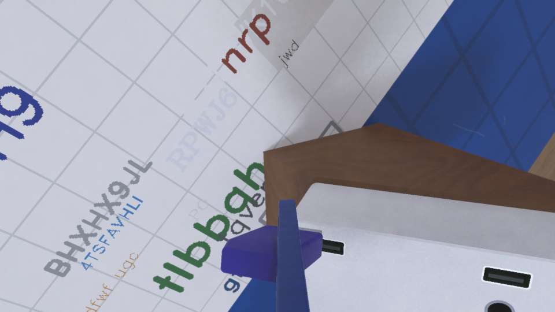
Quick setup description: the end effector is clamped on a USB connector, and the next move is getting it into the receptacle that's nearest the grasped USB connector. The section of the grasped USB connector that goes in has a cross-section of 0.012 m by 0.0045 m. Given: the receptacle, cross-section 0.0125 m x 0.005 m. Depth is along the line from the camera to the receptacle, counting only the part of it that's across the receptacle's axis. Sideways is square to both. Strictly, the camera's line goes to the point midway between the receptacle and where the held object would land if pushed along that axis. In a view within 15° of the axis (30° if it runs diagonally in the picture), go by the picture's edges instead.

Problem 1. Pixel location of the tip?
(304, 234)

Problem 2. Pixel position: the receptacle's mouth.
(325, 245)

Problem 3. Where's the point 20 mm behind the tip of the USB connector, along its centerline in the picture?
(283, 245)

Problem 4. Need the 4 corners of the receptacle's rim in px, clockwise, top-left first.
(308, 236), (343, 242), (343, 255), (308, 248)

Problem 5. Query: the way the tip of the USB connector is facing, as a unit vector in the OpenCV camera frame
[0.35, 0.02, 0.94]

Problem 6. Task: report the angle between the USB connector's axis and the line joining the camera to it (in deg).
20

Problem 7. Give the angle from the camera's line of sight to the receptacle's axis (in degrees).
36

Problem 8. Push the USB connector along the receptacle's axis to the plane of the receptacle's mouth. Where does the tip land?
(310, 223)

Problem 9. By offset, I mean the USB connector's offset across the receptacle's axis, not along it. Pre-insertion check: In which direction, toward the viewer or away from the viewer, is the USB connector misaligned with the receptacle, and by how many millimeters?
Toward the viewer, 5 mm

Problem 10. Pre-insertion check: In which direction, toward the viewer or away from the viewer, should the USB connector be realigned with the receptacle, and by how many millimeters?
Away from the viewer, 5 mm

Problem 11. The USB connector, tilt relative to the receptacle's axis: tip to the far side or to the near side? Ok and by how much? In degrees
20 degrees to the far side

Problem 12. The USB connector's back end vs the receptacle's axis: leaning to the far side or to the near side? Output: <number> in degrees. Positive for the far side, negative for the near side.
-20

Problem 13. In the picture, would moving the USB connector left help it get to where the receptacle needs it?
No

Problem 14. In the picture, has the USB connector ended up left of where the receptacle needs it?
Yes

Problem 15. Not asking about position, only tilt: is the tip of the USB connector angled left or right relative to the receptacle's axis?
right

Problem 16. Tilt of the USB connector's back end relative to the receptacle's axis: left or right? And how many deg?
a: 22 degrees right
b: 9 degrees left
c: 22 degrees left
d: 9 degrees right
b
